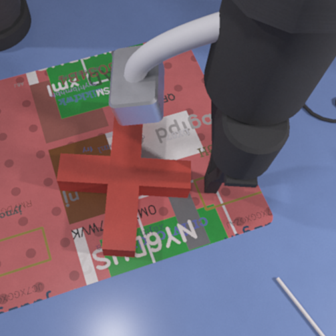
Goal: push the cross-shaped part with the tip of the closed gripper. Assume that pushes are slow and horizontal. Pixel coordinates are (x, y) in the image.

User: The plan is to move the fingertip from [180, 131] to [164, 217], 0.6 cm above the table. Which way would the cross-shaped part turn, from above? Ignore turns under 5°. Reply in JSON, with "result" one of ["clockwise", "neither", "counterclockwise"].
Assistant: {"result": "clockwise"}
